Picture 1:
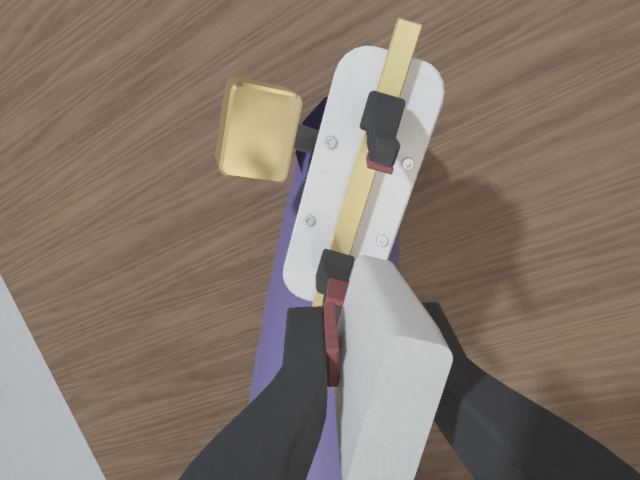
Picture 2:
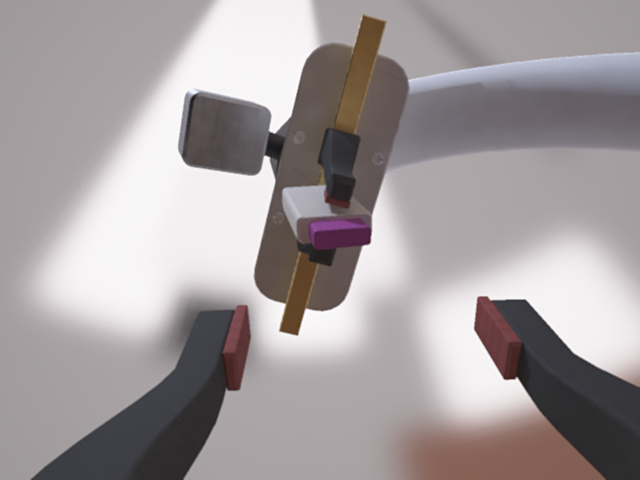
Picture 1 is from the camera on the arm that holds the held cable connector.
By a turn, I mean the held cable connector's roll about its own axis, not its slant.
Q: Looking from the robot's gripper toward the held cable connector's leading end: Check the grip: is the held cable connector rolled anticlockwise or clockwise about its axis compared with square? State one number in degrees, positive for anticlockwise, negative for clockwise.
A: -16
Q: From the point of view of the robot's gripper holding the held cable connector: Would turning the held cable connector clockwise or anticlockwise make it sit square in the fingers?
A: anticlockwise
